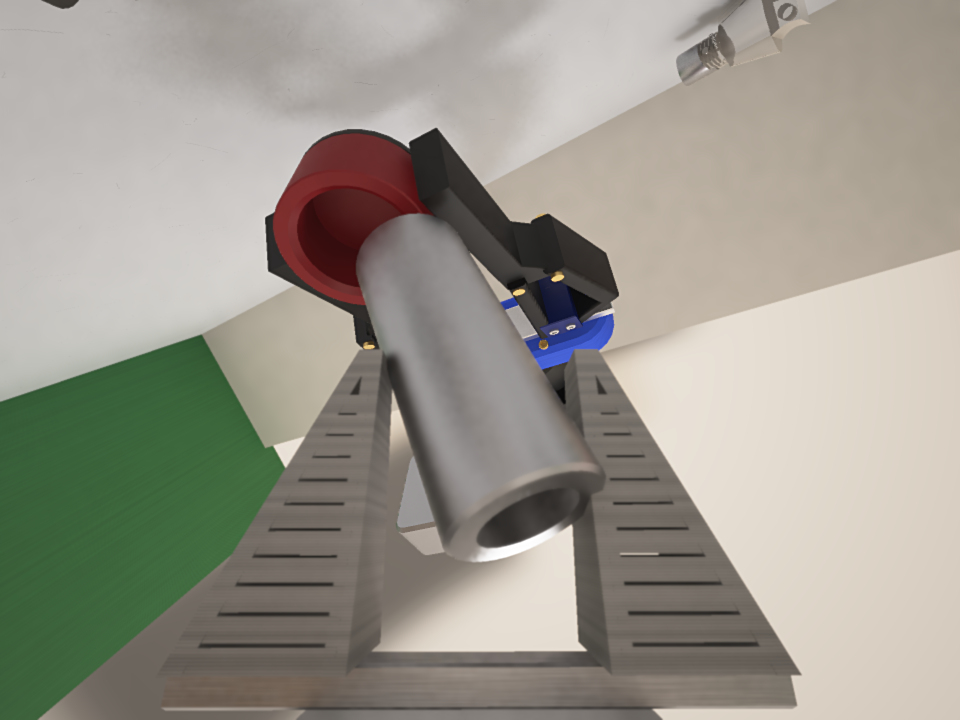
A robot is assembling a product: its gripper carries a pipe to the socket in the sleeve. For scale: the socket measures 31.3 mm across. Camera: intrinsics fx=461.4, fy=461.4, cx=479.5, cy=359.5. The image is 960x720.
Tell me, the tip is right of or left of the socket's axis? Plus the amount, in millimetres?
15 mm right

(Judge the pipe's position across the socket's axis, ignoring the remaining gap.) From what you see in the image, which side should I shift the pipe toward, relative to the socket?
The left

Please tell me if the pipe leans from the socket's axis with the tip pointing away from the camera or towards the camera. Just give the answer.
away

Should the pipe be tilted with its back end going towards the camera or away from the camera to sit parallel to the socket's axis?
away

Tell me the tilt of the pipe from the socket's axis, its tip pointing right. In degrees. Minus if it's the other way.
-19

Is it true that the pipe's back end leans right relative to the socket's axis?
yes
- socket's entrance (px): [355, 246]
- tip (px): [412, 264]
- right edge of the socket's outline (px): [413, 262]
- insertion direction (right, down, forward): [0.00, -0.75, 0.66]
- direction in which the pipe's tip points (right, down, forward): [-0.35, -0.69, 0.63]
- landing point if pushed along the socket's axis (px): [414, 249]
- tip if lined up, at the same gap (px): [351, 262]
